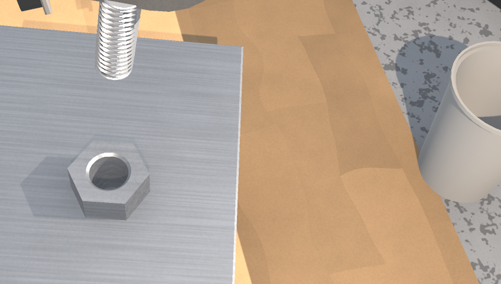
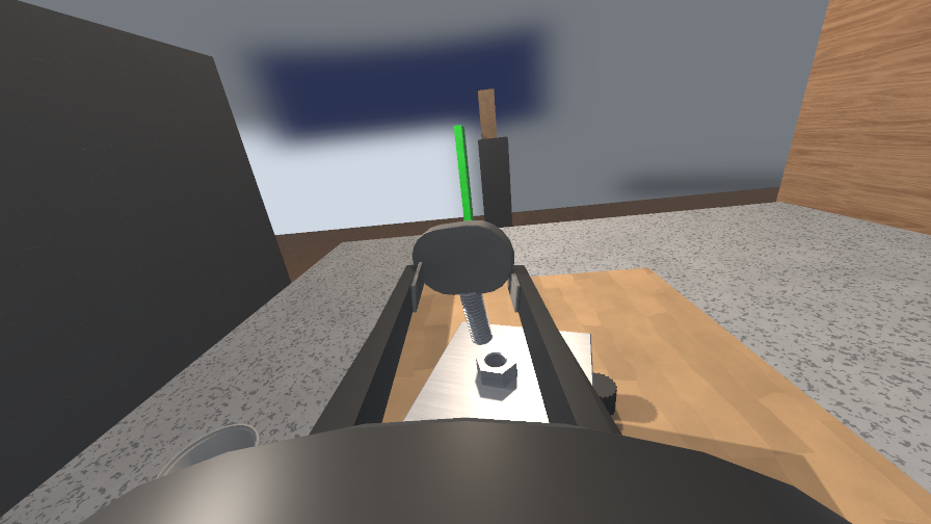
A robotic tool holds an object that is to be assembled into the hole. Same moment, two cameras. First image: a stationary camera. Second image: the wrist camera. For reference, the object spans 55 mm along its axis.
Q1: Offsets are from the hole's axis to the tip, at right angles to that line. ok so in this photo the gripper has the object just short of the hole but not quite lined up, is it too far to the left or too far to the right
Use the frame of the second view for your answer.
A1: too far to the left

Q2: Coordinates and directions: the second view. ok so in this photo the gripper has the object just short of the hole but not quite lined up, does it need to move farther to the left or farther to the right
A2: farther to the right

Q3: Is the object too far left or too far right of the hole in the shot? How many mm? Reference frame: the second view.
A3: Left, 6 mm

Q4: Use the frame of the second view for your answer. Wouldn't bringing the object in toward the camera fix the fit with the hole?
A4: No

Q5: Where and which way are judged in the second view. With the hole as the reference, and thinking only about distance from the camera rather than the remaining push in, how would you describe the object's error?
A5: Closer to the camera than the target

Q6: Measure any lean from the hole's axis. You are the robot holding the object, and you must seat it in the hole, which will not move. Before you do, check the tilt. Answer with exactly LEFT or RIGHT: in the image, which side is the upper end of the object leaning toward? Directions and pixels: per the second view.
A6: LEFT
